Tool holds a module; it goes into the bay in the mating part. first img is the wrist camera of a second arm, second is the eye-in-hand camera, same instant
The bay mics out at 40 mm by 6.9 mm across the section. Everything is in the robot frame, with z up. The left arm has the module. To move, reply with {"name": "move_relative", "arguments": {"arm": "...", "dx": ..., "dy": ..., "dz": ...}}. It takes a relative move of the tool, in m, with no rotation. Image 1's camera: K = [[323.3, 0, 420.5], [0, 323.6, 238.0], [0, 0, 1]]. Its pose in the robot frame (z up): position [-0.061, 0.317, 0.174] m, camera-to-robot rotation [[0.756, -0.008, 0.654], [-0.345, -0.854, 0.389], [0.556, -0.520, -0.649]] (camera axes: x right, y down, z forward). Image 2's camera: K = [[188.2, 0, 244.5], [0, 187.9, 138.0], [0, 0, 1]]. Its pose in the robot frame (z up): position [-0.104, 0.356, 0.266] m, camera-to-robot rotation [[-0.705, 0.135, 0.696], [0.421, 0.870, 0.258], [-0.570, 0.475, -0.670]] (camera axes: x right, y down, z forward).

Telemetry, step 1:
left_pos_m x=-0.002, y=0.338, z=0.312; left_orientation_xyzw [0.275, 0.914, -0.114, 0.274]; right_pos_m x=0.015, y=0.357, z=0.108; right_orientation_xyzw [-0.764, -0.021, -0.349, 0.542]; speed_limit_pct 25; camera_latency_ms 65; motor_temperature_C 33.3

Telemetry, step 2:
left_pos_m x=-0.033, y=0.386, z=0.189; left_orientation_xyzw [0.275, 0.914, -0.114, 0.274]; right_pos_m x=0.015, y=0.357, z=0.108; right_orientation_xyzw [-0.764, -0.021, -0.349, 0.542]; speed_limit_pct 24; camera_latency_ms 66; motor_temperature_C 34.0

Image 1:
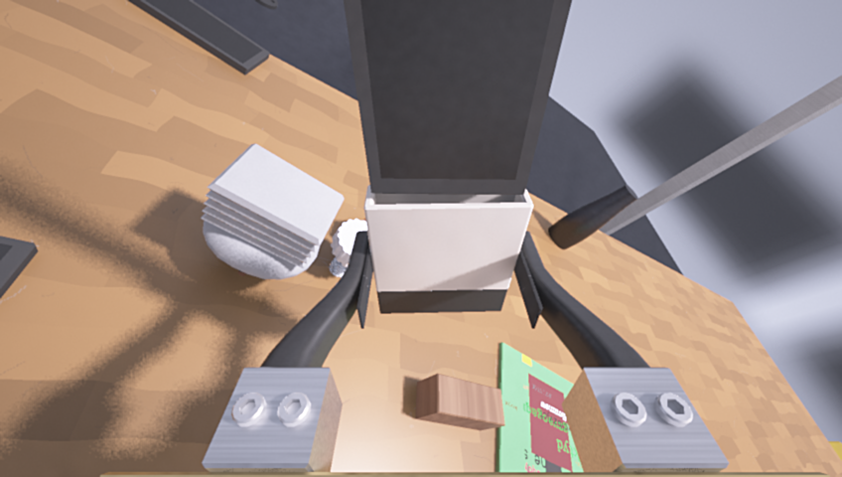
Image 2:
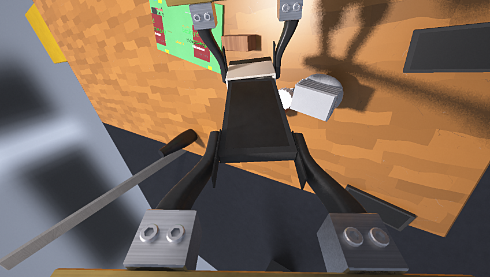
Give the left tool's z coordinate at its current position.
0.189 m
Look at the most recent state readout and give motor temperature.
34.0 C
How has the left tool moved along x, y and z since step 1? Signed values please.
x=-0.031, y=0.048, z=-0.123
